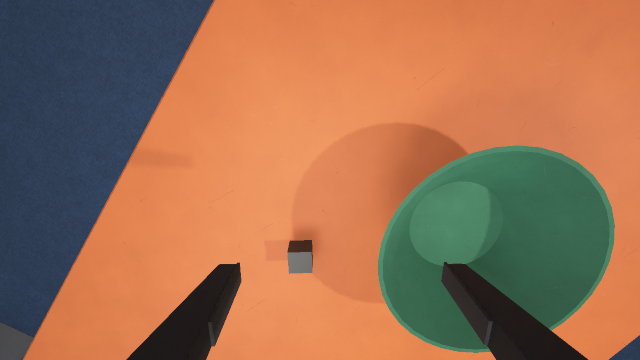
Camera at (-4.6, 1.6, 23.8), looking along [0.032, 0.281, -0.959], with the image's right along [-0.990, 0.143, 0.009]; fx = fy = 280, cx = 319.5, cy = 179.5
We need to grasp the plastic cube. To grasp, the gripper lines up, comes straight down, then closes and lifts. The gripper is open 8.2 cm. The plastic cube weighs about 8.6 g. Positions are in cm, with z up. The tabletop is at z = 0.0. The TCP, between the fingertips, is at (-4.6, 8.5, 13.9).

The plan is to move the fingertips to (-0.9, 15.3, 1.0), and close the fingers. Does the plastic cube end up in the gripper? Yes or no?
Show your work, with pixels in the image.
Open fingertips: (254, 257) and (344, 257)
Their height above the table: 1.0 cm
Way in: clear.
The fingers overlap it by 1.1 cm from their tips.
Width at the pads: 2.0 cm
Once gripped, the pads press on it head-on.
Weight: about 8.6 g
Center of mass: (300, 256), 0.1 cm horizontally from the middle of where it's gripped
The pads can hold that.
Answer: Yes

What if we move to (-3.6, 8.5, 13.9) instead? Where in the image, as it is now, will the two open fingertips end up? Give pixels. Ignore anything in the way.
(215, 275) and (416, 274)

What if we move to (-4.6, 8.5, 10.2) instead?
(259, 230) and (412, 230)

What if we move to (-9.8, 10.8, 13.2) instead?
(370, 292) and (552, 292)

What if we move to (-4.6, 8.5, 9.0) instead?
(263, 221) and (406, 221)

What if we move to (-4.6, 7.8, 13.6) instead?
(239, 253) and (438, 253)

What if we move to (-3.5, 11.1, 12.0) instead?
(241, 298) and (405, 298)

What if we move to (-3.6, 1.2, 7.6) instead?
(223, 91) and (372, 92)

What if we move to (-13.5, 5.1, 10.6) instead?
(428, 145) and (599, 145)
